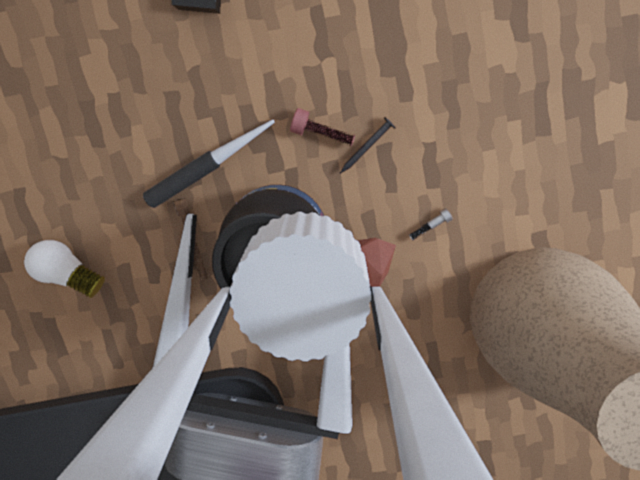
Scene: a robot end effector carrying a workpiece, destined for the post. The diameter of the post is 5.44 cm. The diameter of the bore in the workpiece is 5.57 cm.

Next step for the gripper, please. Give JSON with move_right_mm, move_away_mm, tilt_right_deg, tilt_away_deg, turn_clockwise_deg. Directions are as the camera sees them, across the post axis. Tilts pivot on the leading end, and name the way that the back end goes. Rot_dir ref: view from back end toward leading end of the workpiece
{"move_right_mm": -20.7, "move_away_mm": 8.2, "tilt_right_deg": -2, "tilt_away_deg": -6, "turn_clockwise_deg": 0}
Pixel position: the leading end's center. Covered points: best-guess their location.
[304, 271]
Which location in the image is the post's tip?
[263, 264]
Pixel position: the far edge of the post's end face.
[248, 308]
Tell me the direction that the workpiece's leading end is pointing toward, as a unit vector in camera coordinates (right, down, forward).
[0.03, -0.35, 0.94]
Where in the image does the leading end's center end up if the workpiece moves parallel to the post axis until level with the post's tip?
[305, 263]
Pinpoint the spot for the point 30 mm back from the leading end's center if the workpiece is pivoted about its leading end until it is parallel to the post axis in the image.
[300, 292]
